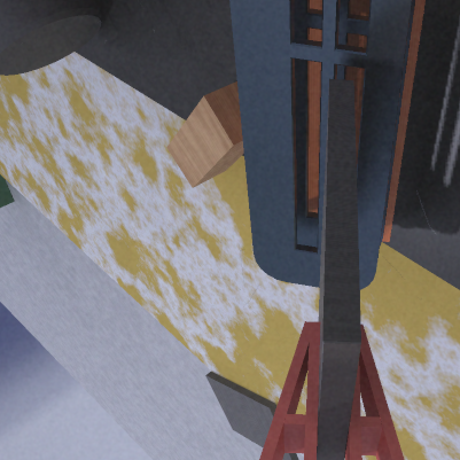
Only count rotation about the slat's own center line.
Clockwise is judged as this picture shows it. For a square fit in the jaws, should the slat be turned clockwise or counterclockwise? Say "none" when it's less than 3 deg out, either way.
none

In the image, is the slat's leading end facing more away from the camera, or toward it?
away
